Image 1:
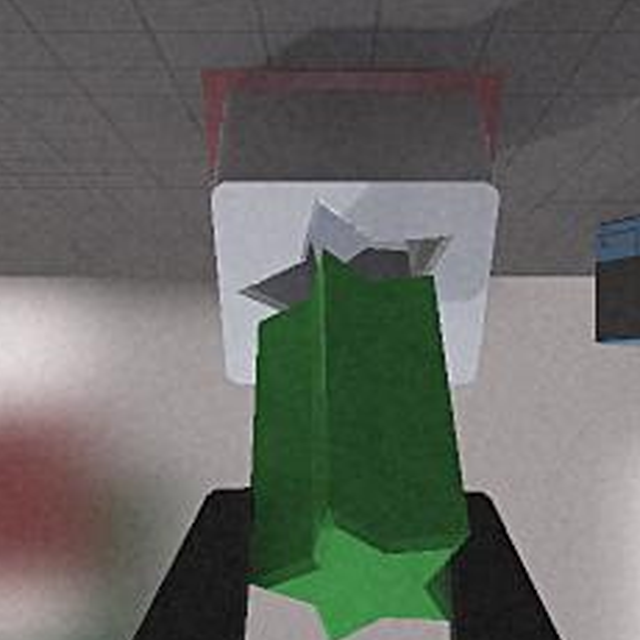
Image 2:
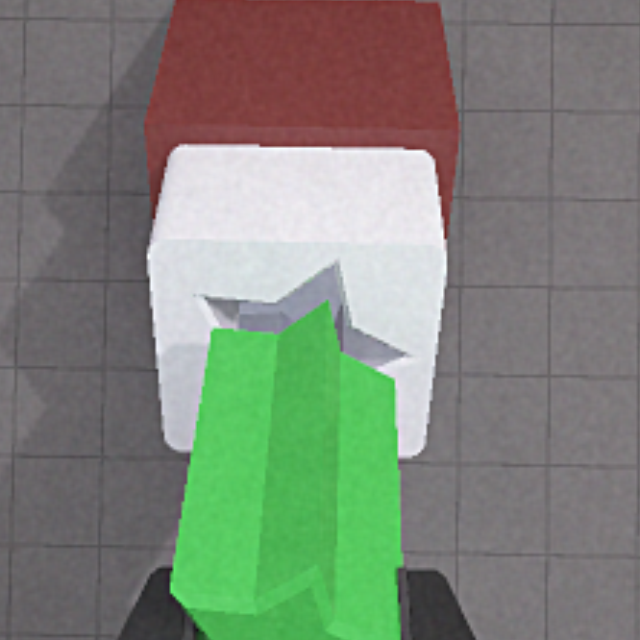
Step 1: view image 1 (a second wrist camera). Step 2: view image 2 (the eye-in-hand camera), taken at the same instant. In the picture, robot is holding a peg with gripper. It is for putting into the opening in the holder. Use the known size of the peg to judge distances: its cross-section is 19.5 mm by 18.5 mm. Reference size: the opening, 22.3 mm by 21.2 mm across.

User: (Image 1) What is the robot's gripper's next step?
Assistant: Shift the peg 0.7 mm toward the camera. Then guide it straight in.
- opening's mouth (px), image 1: [353, 291]
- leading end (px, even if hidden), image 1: [353, 315]
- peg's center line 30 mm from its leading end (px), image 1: [364, 534]
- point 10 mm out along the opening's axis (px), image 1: [355, 352]
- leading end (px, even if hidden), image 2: [295, 371]
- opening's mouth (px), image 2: [295, 356]
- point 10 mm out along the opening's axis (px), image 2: [293, 419]
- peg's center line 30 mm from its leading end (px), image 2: [280, 596]
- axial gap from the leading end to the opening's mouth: 3.3 mm
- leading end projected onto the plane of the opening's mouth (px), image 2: [296, 351]
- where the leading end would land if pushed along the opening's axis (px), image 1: [352, 296]
